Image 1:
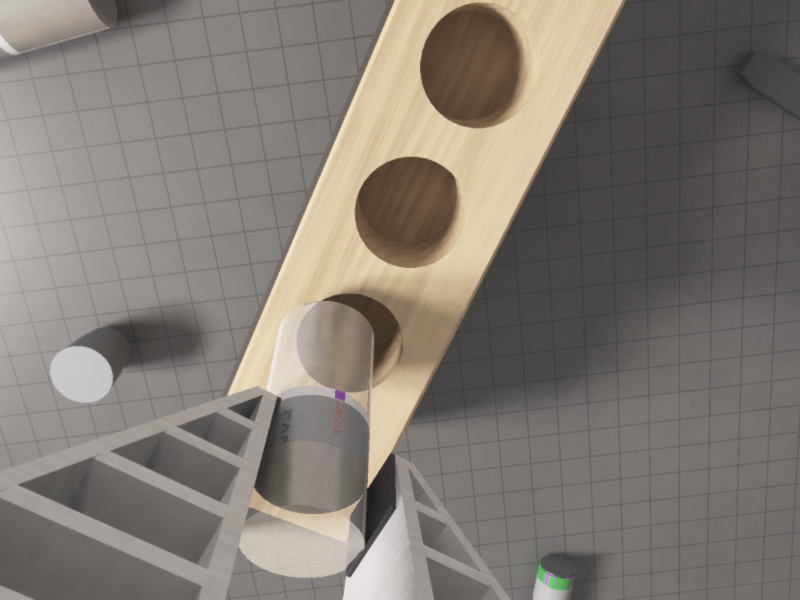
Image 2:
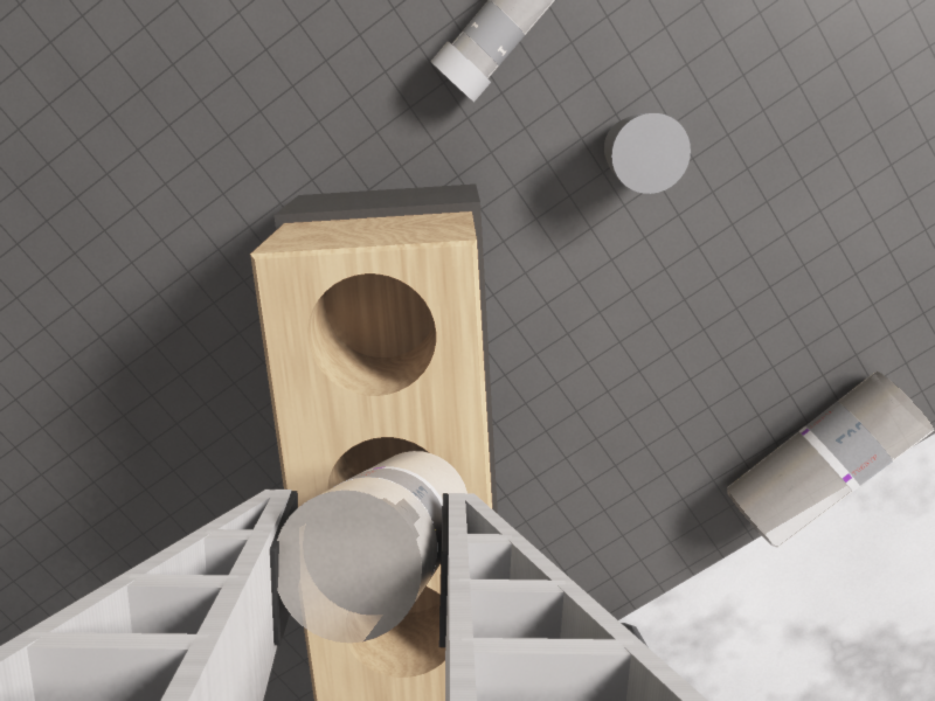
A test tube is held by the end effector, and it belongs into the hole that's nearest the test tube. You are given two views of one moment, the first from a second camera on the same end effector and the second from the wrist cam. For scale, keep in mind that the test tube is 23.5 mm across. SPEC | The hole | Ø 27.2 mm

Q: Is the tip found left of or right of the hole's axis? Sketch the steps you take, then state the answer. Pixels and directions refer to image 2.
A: Tip at (416, 503), hole at (387, 492)
Gap along the axis ≈ 3.9 mm
Pushed straight in, it lands at (417, 495)
Its miss has a component of 29.7 px right
Scale that way ≈ 4.44 px/mm
Offset = 29.7 / 4.44 = 6.7 mm
So: Right
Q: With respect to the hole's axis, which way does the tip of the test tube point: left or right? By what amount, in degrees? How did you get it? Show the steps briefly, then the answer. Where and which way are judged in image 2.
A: Tip at (416, 503)
50 mm back along its center line: (360, 554)
If it were straight, that would be at (406, 648)
The difference has a component of 55.8 px left
At about 6.09 px/mm, that's 55.8 / 6.09 = 9.2 mm
Its tail end leans asin(9.2 / 50) = 11° that way, so its tip points right
So: Right, 11°
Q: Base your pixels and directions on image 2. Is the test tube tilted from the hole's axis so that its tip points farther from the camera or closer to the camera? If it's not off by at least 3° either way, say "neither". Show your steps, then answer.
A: Tip at (416, 503)
50 mm back along its center line: (360, 554)
If it were straight, that would be at (406, 648)
The difference has a component of 78.0 px closer to the camera
At about 5.21 px/mm, that's 78.0 / 5.21 = 15.0 mm
Its tail end leans asin(15.0 / 50) = 17° that way, so its tip points farther from the camera
So: Farther
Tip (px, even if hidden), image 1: (326, 335)
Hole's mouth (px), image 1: (349, 344)
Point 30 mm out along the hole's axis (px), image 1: (343, 395)
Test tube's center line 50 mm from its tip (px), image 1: (305, 505)
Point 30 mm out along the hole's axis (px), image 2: (377, 565)
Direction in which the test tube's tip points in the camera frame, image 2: [0.12, 0.01, 0.99]
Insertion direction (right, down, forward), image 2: [-0.02, -0.31, 0.95]
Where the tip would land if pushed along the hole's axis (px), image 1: (328, 329)
